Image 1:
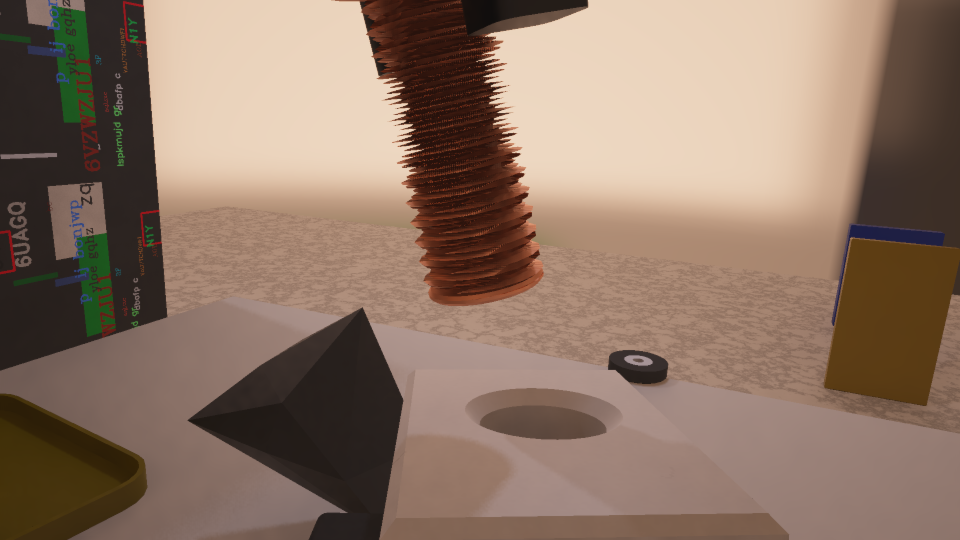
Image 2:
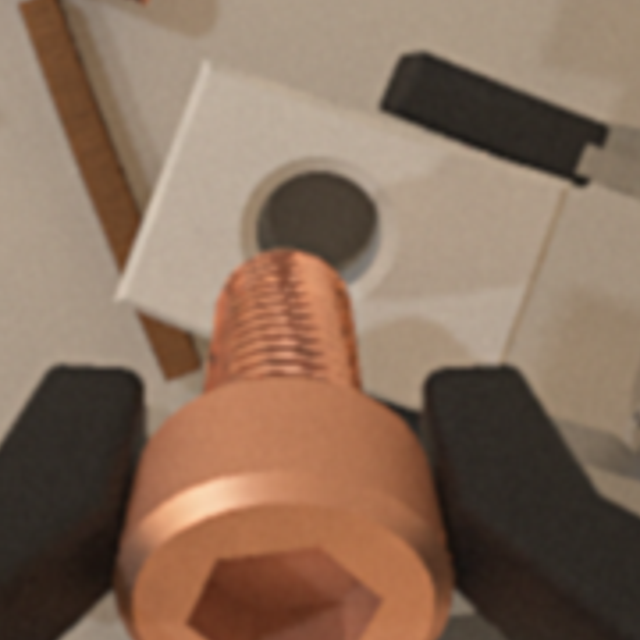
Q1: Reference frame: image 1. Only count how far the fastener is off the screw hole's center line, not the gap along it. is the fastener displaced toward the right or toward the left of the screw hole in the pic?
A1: toward the left

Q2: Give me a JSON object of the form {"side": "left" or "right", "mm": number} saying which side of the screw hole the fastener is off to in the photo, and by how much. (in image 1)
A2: {"side": "left", "mm": 8}

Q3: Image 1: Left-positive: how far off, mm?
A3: 8 mm

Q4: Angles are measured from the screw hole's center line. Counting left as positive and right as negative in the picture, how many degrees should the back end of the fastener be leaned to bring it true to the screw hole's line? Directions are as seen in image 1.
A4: -12°

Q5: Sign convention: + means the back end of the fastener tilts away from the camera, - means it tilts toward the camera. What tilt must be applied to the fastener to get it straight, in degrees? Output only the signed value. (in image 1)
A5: +10
